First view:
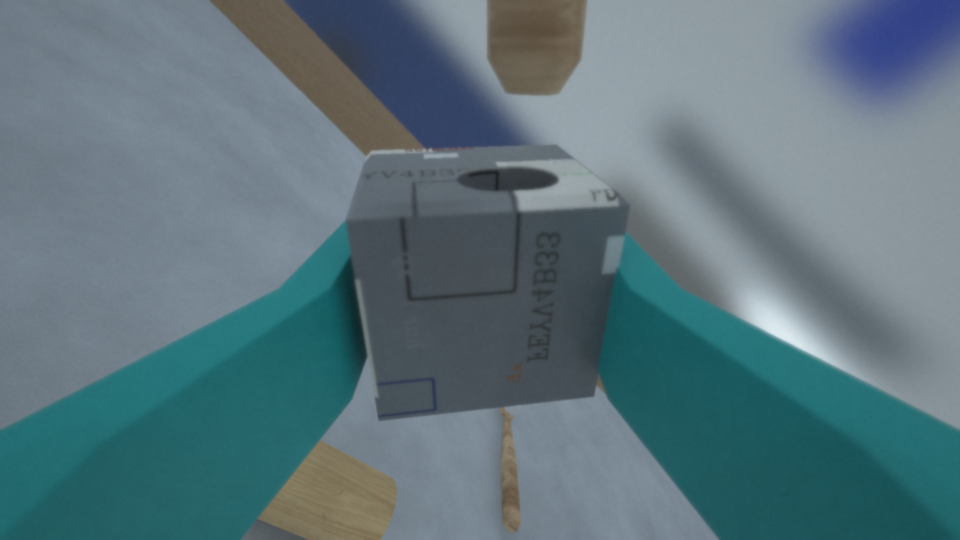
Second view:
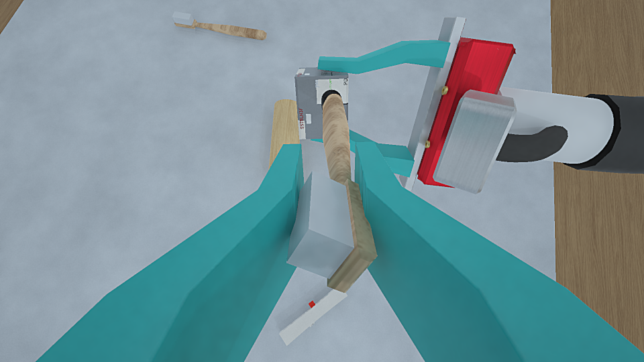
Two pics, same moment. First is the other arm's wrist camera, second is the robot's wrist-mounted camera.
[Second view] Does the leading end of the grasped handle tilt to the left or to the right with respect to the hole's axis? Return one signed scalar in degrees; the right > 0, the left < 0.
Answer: -1

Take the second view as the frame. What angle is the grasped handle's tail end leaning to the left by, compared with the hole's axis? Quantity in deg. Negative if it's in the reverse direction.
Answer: -1

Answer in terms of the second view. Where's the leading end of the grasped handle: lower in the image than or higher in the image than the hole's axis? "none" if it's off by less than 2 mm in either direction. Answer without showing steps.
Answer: Higher

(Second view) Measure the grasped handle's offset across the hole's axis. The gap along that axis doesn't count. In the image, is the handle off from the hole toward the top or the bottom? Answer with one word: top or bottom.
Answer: top

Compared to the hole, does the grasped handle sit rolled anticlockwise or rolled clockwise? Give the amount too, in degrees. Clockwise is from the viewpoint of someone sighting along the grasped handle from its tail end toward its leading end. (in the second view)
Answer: Clockwise, 30°

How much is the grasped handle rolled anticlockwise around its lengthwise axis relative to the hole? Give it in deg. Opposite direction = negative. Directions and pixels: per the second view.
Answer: -30

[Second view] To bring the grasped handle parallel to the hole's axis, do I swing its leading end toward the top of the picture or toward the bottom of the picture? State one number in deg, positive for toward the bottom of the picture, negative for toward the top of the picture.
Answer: 1

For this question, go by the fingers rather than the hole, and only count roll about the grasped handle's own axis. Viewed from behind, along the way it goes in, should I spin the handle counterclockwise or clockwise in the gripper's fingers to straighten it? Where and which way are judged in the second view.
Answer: counterclockwise
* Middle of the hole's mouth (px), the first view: (507, 177)
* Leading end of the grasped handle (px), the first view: (531, 92)
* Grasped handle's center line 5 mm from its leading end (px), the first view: (534, 50)
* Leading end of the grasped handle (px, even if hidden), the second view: (332, 103)
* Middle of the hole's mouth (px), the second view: (331, 103)
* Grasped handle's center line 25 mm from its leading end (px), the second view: (333, 117)
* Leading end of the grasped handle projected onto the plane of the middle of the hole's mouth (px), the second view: (331, 98)
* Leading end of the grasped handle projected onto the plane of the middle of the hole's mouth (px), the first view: (526, 177)
